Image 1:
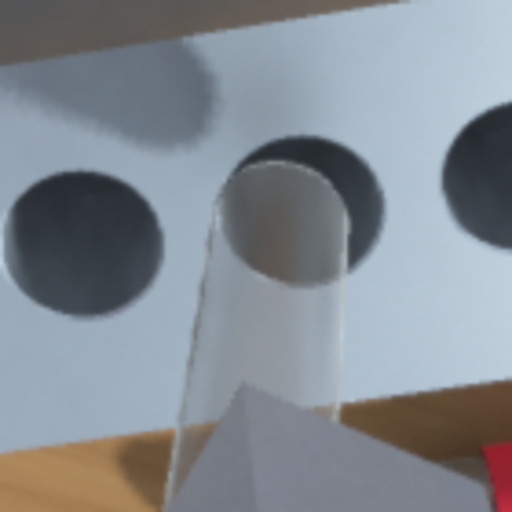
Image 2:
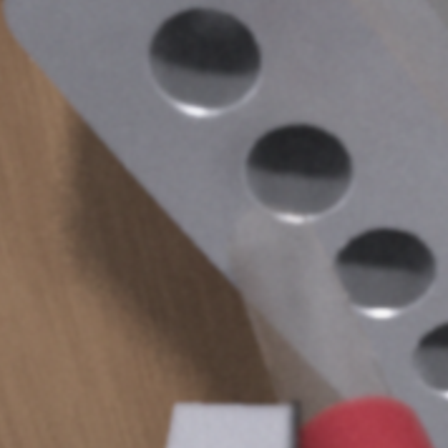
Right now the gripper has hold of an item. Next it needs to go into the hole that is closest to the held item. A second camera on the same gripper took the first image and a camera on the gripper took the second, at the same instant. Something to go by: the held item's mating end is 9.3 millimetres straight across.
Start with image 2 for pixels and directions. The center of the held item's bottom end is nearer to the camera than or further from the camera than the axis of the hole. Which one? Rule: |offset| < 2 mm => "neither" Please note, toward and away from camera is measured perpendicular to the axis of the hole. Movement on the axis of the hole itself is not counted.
further
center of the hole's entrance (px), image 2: x=298, y=173
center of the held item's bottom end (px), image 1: x=281, y=209
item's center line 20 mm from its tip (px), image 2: x=318, y=357
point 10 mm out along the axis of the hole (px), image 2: x=296, y=221
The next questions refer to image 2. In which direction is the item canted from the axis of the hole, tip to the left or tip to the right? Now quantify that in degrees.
15° left
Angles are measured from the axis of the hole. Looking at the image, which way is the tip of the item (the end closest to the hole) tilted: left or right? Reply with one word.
left
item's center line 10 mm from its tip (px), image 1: x=269, y=315
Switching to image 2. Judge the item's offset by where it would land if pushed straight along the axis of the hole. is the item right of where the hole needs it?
no
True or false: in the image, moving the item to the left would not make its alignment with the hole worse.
False
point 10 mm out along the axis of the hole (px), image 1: x=312, y=283
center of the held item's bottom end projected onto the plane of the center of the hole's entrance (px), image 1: x=274, y=159
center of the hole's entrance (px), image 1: x=301, y=212
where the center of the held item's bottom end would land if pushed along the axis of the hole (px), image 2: x=272, y=201
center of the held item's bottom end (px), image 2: x=269, y=238
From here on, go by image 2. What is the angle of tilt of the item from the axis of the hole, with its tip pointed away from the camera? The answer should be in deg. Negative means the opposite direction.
0
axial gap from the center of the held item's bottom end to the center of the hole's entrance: 7.6 mm
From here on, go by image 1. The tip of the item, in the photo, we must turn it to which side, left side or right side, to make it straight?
left
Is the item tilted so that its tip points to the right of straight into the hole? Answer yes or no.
yes
